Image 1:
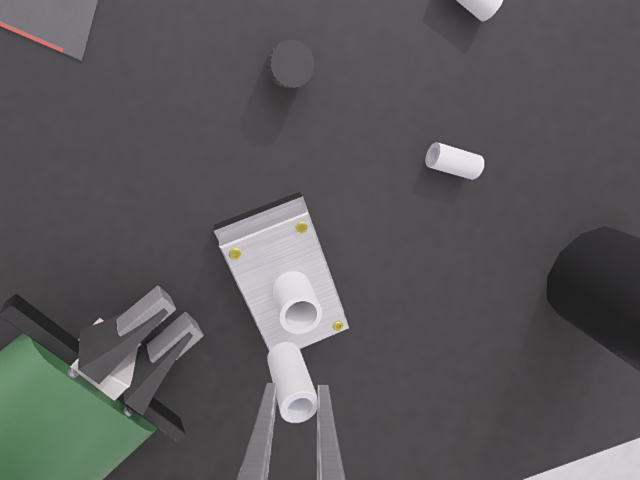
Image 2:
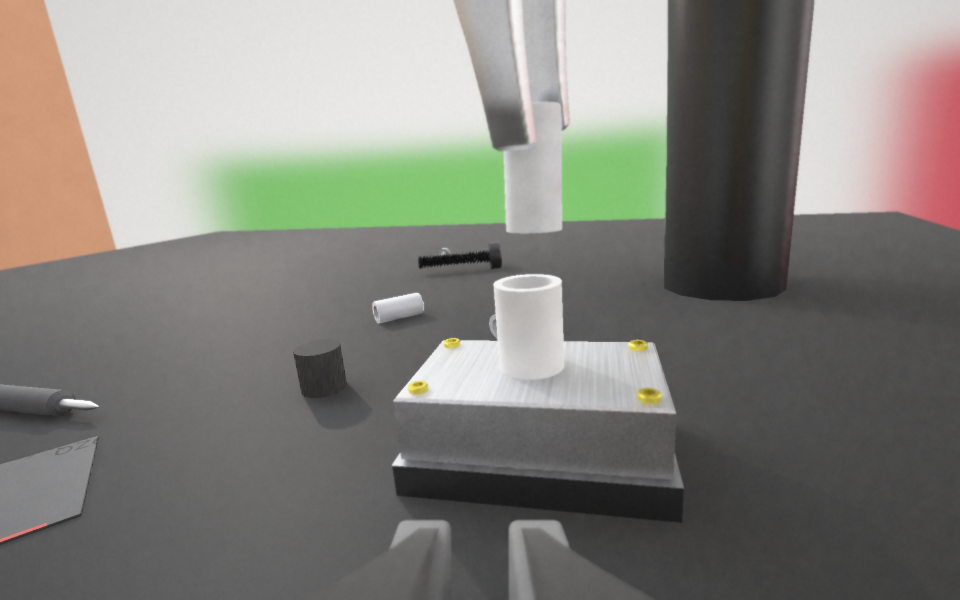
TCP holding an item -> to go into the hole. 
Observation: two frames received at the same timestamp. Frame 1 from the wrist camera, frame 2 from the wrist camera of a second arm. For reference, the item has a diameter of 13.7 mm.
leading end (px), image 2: (534, 230)
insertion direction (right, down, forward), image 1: [-0.23, -0.36, 0.91]
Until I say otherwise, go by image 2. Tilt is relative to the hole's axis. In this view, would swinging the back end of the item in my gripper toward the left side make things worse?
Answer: No
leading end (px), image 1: (284, 356)
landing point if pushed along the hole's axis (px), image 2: (537, 293)
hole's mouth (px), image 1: (301, 315)
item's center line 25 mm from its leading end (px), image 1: (297, 399)
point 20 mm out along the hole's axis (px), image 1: (310, 341)
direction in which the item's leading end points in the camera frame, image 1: [-0.27, -0.36, 0.89]
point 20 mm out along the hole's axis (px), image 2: (523, 211)
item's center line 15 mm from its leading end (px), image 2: (532, 167)
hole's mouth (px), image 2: (527, 282)
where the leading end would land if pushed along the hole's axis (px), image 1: (278, 333)
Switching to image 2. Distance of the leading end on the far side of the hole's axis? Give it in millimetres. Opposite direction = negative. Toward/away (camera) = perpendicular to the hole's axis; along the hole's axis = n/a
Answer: -12.8
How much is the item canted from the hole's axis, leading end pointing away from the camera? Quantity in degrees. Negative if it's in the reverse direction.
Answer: -2
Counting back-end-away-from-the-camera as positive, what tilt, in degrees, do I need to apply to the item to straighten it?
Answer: -2 degrees
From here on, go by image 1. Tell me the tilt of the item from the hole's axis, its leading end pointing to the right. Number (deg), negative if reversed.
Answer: -3
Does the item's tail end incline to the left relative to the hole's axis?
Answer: no
